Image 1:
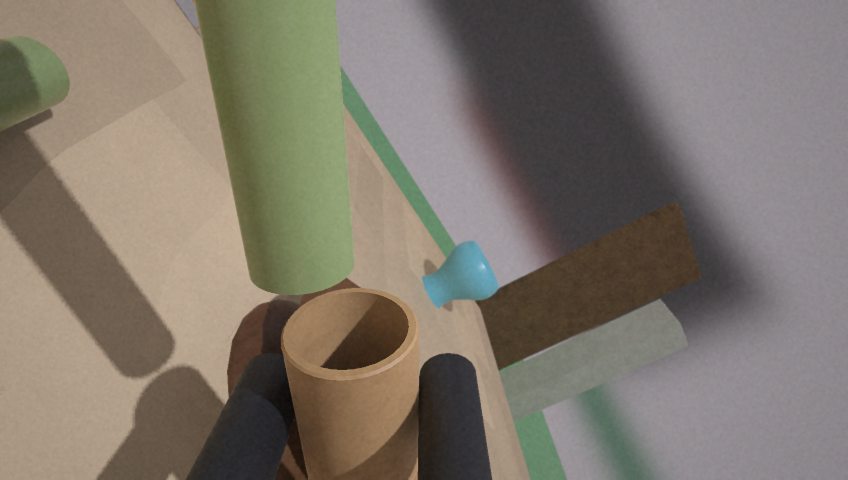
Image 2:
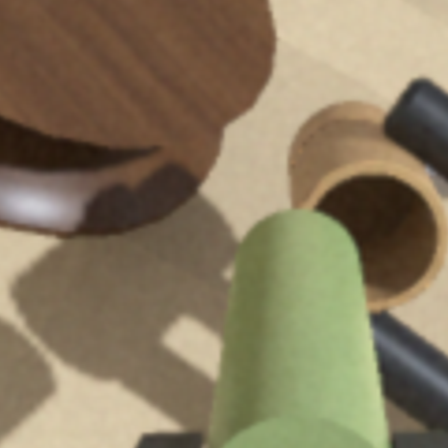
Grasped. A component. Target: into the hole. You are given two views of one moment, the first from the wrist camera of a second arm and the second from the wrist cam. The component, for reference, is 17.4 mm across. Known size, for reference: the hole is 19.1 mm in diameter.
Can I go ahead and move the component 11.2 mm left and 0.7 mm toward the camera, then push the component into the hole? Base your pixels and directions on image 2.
No. That move goes the wrong way. Move the component 11.2 mm right and 0.7 mm toward the camera. Then slide it straight in.
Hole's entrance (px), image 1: (350, 326)
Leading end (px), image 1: (303, 265)
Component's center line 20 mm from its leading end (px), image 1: (287, 151)
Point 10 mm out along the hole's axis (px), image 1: (345, 276)
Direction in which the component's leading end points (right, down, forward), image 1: [-0.01, 0.88, 0.48]
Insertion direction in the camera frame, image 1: [0.00, 0.86, 0.51]
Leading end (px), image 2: (296, 270)
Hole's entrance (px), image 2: (372, 237)
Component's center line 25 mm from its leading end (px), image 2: (297, 324)
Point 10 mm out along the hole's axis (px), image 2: (377, 257)
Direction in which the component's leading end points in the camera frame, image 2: [0.02, -0.30, 0.95]
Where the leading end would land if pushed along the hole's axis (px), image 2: (295, 255)
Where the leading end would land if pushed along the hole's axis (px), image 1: (308, 299)
